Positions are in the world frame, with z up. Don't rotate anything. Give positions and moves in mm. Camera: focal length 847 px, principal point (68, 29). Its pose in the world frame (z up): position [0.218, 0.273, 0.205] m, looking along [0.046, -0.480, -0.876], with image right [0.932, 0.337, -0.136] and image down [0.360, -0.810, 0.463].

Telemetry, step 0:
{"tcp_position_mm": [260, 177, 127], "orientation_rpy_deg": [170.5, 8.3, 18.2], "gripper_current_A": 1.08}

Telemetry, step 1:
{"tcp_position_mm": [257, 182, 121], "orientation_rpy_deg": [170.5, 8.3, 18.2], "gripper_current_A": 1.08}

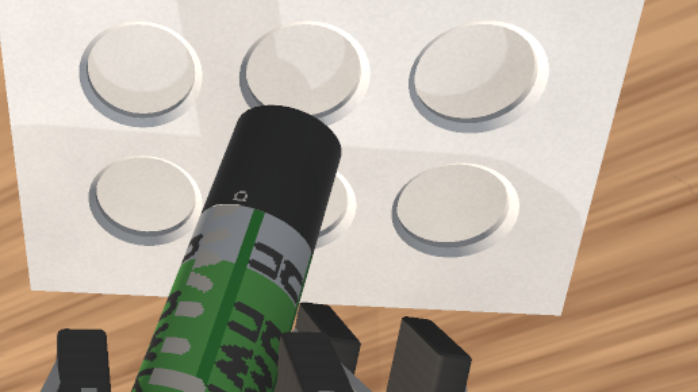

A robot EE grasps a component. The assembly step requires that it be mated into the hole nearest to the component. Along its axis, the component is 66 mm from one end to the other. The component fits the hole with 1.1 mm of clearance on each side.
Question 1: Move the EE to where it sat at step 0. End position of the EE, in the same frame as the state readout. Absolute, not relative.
[260, 177, 127]
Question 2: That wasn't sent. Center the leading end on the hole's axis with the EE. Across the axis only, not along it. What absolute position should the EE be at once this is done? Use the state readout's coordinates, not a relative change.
[258, 188, 121]
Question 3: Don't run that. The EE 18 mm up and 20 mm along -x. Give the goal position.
[237, 182, 139]
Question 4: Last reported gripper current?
1.08 A
